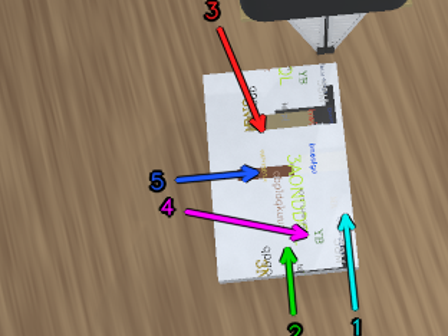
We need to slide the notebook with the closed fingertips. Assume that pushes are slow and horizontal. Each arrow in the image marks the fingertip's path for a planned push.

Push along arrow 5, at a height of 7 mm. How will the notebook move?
It slides along with almost no turn.
